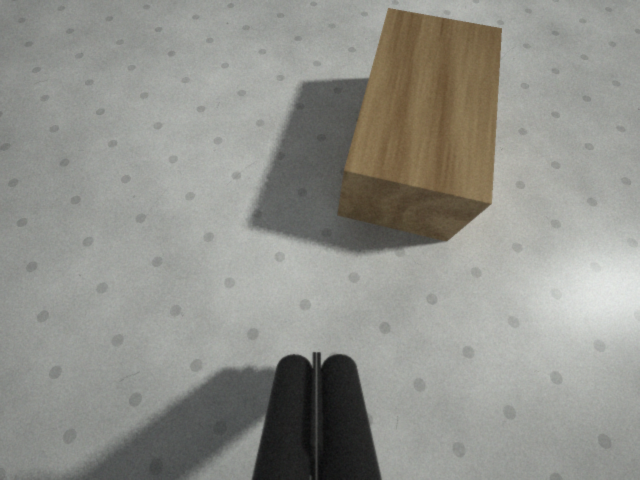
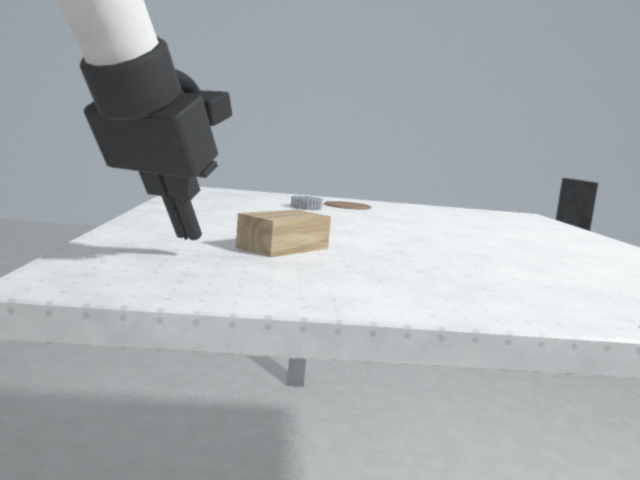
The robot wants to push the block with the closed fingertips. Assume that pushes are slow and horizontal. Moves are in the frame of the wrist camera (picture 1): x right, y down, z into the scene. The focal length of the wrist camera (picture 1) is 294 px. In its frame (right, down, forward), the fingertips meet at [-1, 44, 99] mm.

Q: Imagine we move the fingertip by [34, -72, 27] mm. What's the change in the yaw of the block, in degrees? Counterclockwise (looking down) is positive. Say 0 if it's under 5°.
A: 0
